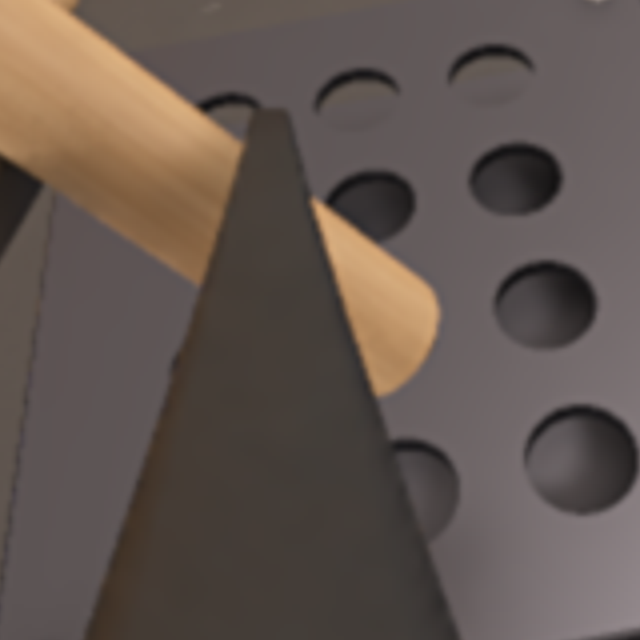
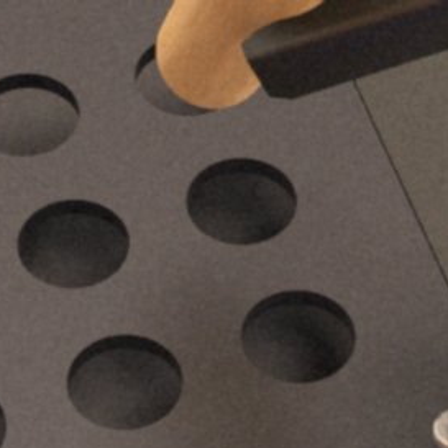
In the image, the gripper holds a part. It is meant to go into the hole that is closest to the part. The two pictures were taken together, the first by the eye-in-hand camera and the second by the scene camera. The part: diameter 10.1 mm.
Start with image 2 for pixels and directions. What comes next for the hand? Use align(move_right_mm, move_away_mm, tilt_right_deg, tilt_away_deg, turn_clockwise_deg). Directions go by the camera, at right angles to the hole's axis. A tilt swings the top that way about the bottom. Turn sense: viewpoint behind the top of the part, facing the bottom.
align(2.7, -1.2, -8, 30, 0)
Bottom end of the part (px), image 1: [389, 335]
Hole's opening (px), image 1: [402, 492]
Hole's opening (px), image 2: [241, 200]
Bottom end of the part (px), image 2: [213, 51]
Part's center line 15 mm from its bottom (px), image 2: [237, 14]
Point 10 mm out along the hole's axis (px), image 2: [242, 132]
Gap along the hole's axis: 19.6 mm
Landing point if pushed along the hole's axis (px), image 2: [212, 191]
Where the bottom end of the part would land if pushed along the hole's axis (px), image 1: [420, 465]
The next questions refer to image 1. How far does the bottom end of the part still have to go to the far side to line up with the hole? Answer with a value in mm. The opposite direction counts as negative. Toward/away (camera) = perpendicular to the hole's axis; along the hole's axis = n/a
-2.0
